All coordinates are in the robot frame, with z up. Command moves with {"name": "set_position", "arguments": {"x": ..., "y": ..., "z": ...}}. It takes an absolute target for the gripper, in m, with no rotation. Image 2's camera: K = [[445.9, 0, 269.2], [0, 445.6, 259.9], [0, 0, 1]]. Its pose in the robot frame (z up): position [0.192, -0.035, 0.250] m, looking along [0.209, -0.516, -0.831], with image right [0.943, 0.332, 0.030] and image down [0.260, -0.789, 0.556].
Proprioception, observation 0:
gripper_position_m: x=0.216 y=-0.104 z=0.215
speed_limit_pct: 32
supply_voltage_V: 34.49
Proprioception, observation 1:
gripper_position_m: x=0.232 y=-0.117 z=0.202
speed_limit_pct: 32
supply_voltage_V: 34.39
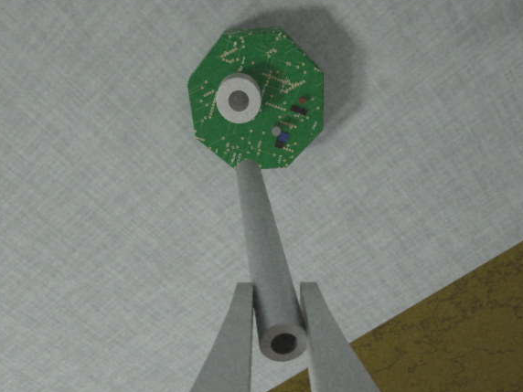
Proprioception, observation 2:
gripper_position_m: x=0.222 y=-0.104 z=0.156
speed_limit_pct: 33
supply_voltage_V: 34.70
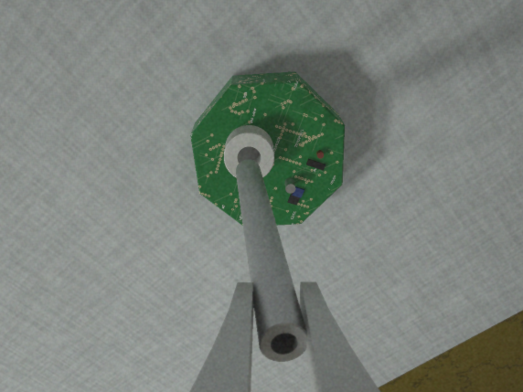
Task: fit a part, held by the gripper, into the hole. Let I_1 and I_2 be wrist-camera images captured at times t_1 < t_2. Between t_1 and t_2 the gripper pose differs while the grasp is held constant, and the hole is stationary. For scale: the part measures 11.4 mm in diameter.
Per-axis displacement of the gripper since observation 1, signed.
x=-0.010 y=0.013 z=-0.046
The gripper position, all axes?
x=0.222 y=-0.104 z=0.156
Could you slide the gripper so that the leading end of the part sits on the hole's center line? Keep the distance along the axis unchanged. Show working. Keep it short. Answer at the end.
Now at x=0.222 y=-0.104 z=0.156
Move by x=0.001 y=-0.002 z=0.000
x: 0.222 + 0.001 = 0.223
y: -0.104 - 0.002 = -0.106
z: 0.156 + 0.000 = 0.156
Final answer: {"name": "set_position", "arguments": {"x": 0.223, "y": -0.106, "z": 0.156}}
